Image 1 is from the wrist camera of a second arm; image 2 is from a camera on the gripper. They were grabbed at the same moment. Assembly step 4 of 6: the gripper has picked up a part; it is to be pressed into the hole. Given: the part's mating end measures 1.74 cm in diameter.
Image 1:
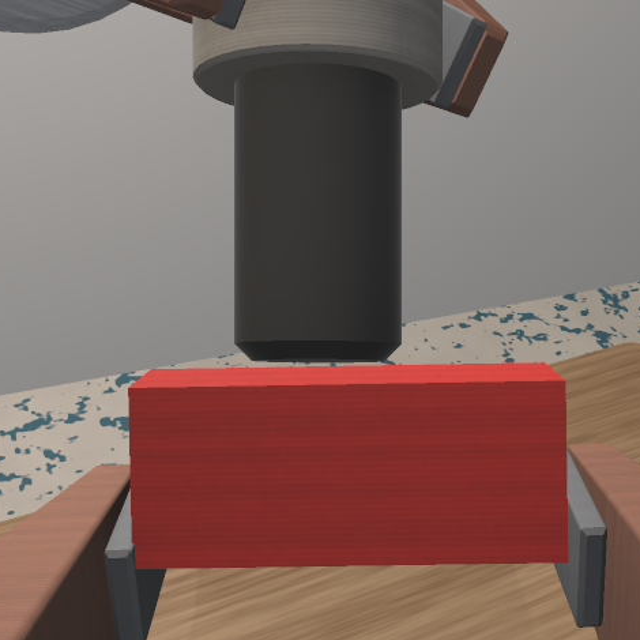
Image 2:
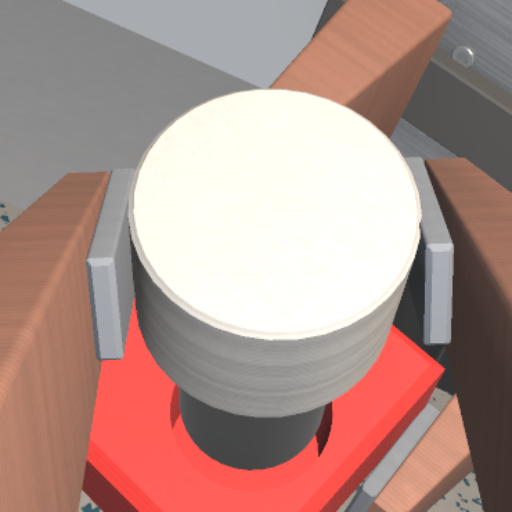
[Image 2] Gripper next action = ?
It's lined up and straight, so push it straight in.

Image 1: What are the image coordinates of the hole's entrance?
x=315, y=367

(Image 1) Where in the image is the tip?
x=318, y=360

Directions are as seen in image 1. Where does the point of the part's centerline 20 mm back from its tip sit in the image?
x=318, y=170

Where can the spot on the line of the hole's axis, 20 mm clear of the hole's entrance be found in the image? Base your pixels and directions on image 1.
x=311, y=176

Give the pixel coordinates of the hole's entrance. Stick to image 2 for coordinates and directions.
x=252, y=409

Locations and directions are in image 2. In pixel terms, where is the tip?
x=251, y=403

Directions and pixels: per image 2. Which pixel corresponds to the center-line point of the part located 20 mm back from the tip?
x=260, y=332

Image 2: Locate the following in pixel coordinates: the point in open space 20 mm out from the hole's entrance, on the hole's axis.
x=265, y=339

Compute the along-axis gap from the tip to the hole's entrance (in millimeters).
0.7

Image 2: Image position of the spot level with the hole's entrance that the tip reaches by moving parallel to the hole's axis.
x=251, y=406

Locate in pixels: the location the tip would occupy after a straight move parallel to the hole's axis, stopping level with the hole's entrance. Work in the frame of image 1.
x=318, y=367

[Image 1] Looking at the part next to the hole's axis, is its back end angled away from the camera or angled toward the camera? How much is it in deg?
1° away
